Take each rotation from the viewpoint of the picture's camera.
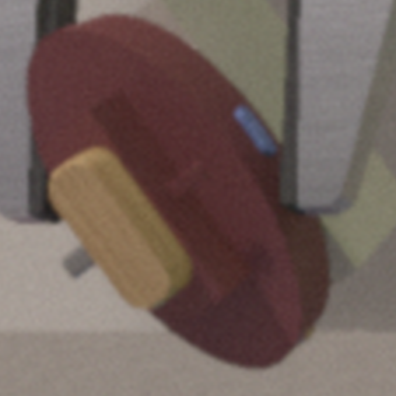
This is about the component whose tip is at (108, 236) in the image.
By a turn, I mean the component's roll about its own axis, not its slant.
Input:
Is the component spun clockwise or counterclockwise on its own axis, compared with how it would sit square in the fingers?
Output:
Counterclockwise
